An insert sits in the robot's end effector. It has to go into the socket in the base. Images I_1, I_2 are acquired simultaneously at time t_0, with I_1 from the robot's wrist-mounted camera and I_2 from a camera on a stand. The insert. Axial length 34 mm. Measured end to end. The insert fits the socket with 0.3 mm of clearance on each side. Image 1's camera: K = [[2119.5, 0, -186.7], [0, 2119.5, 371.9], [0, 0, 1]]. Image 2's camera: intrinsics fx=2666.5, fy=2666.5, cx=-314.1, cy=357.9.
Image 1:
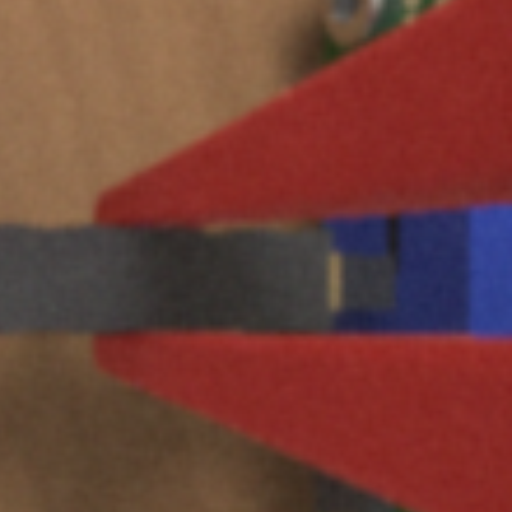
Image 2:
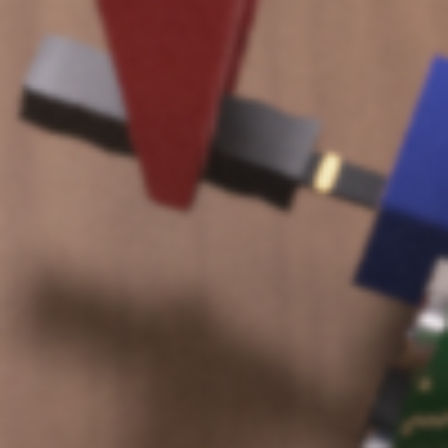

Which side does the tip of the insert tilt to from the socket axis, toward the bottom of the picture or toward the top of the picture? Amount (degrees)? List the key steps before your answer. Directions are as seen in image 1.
Tip at [391, 282]
20 mm back along its center line: [137, 280]
If it were straight, that would be at [137, 280]
The difference has a component of 0.1 px toward the top of the picture
At about 15.77 px/mm, that's 0.1 / 15.77 = 0.0 mm
Its rear end leans asin(0.0 / 20) = 0° that way
=> 0°
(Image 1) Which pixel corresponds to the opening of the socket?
[393, 243]
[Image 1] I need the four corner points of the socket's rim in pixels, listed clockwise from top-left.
[387, 212], [399, 211], [399, 274], [386, 274]
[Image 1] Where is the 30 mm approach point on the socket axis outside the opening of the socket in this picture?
[0, 236]
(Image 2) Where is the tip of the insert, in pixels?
[381, 193]
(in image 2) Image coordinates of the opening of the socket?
[391, 170]
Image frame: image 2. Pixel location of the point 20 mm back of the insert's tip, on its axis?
[174, 124]
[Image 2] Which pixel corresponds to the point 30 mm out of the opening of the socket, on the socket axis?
[84, 69]
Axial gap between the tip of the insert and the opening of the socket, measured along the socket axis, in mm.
0.2 mm
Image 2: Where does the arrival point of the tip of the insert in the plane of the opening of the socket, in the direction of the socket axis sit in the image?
[383, 193]
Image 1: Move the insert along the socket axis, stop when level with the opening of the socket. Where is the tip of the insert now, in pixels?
[393, 282]
